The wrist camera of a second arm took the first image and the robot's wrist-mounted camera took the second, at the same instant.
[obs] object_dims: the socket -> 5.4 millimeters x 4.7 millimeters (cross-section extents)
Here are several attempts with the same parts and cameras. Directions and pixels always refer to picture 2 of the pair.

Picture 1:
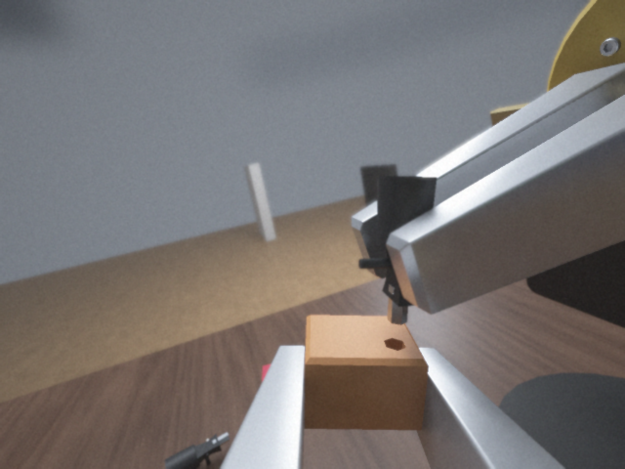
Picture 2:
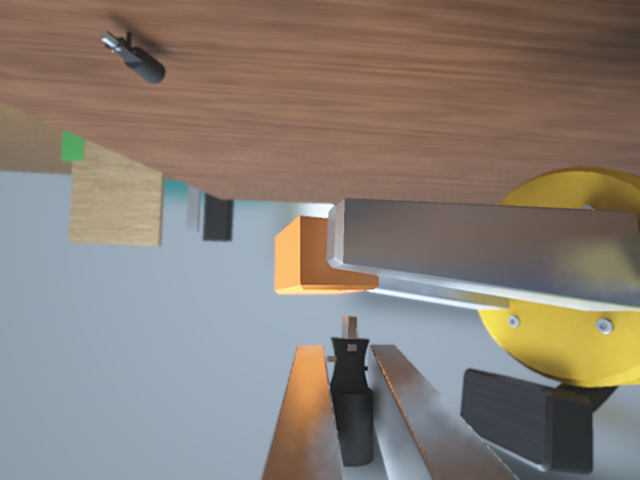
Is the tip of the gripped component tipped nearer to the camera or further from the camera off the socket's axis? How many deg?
further, 1 deg
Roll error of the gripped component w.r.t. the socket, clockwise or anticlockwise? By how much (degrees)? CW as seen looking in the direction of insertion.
anticlockwise, 9 deg
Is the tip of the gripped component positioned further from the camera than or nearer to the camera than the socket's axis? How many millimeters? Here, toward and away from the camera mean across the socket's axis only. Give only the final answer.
further, 0.7 mm
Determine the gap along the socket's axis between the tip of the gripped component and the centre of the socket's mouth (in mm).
6.8 mm

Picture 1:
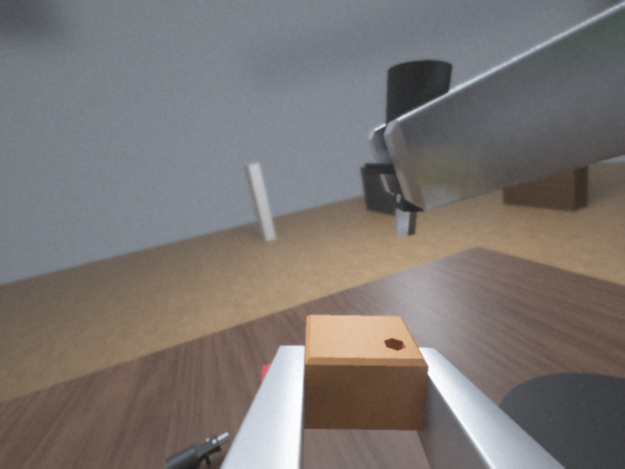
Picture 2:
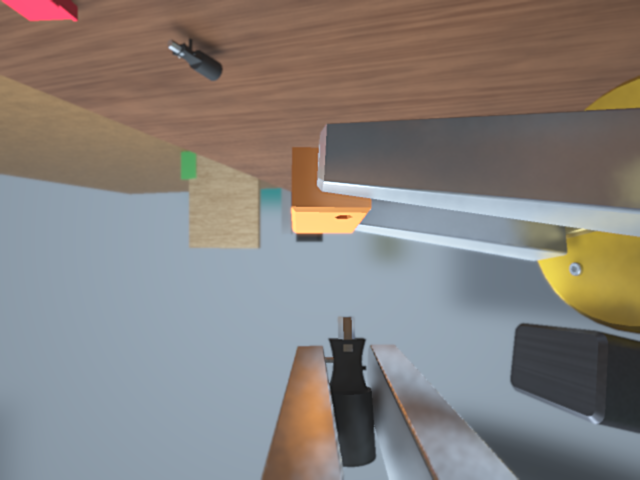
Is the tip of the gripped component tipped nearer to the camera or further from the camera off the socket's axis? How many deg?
0 deg
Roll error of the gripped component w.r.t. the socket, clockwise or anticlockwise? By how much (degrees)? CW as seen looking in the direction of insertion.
0 deg
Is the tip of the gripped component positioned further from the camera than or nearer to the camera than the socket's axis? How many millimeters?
0.0 mm
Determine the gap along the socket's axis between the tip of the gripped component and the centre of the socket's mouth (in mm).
27.7 mm
